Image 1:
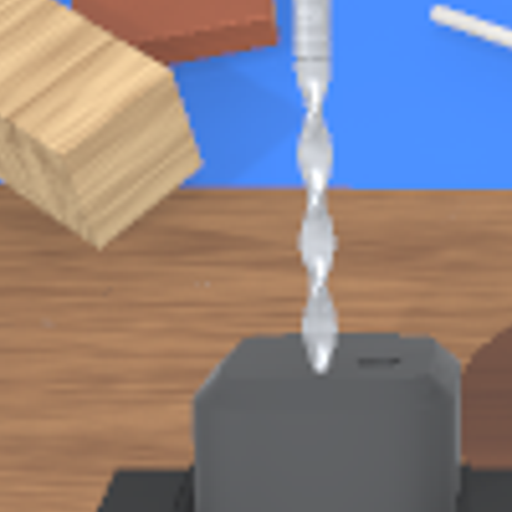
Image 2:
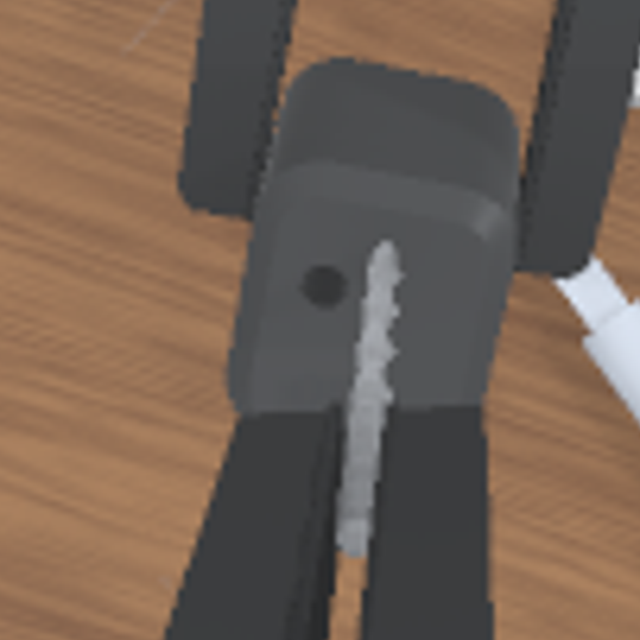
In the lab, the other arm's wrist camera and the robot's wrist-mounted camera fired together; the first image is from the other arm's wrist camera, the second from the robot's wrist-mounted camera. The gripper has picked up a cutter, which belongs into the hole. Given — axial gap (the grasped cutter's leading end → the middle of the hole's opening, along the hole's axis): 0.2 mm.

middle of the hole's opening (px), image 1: [378, 361]
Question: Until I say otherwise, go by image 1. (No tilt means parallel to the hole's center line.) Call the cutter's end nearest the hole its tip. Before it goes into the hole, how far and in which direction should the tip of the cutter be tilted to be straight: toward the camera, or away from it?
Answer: 2° toward the camera
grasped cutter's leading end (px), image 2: [387, 257]
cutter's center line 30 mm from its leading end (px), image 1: [311, 30]
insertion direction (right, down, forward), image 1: [0.00, 0.99, 0.16]
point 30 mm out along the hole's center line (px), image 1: [374, 31]
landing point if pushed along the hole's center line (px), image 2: [387, 256]
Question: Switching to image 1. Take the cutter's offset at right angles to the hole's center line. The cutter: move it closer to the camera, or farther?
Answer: Farther
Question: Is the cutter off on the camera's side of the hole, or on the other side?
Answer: the camera's side
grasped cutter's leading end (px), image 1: [320, 368]
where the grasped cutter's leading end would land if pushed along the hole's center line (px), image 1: [320, 370]
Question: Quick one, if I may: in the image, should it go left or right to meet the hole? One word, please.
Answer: right
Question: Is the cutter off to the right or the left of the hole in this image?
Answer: The left
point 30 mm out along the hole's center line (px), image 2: [294, 455]
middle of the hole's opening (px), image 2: [324, 287]
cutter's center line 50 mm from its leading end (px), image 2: [356, 540]
